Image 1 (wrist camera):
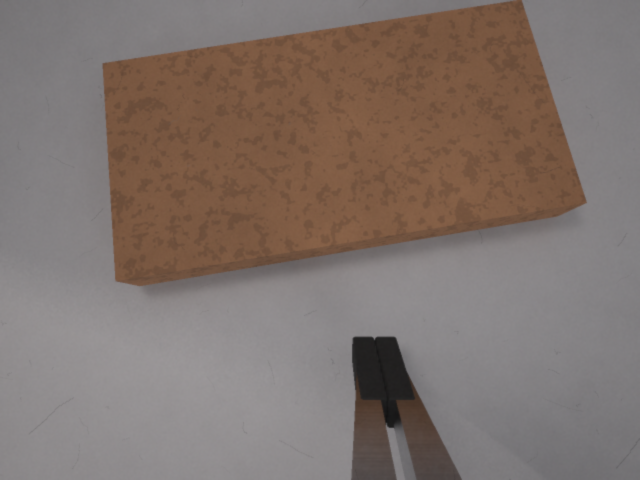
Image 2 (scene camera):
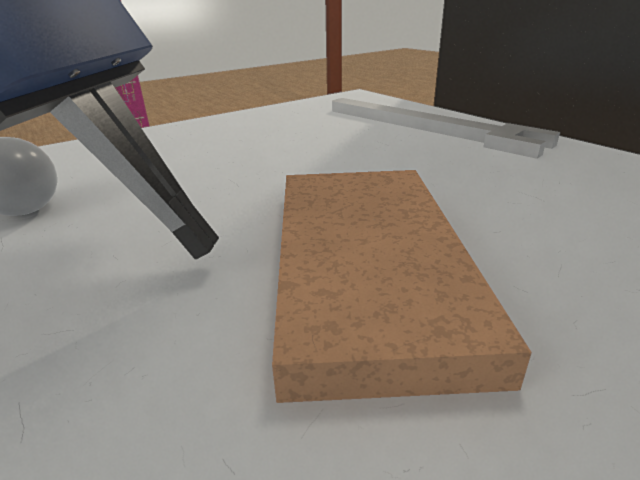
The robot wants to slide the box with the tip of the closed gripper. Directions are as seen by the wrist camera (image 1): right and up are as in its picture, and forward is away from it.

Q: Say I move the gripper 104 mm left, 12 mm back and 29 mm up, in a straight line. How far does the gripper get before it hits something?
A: All the way
